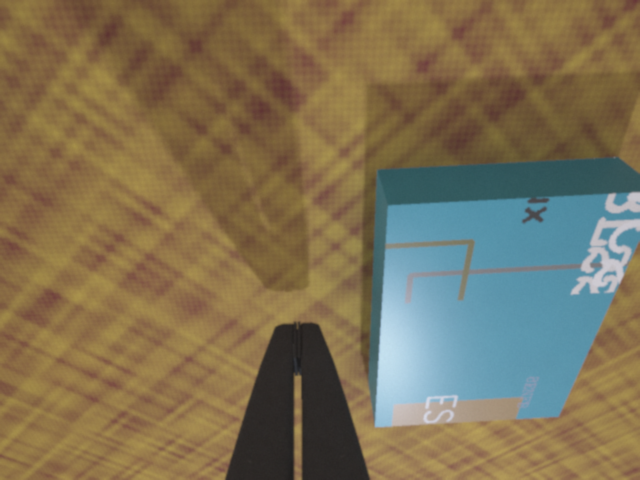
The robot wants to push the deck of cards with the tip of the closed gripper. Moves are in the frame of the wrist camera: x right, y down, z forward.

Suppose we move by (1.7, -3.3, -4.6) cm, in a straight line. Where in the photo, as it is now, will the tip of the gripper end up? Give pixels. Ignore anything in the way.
(367, 216)

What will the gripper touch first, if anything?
Nothing
